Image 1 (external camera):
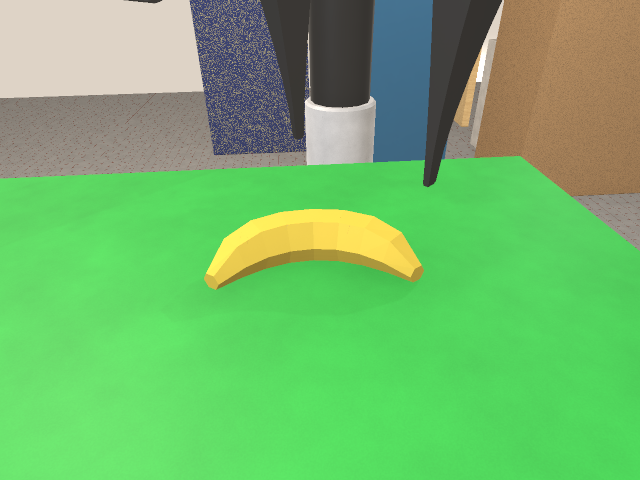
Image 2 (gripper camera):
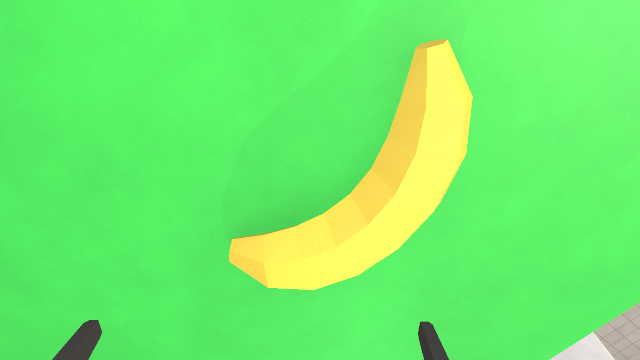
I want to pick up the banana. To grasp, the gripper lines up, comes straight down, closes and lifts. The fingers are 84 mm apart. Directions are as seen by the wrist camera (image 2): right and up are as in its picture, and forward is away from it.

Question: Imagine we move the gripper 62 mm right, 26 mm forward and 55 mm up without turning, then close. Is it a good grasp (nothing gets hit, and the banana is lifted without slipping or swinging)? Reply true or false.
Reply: false

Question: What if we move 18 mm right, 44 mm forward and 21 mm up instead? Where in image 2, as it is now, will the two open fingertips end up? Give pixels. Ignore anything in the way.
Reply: (212, 225) and (436, 227)

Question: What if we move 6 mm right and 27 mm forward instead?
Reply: (162, 296) and (416, 297)

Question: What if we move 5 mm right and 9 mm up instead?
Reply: (119, 290) and (437, 292)

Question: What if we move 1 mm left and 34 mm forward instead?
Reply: (150, 289) and (390, 291)

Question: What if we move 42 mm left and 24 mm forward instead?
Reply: (11, 299) and (272, 300)

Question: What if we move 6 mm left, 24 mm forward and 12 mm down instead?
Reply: (122, 336) and (382, 337)
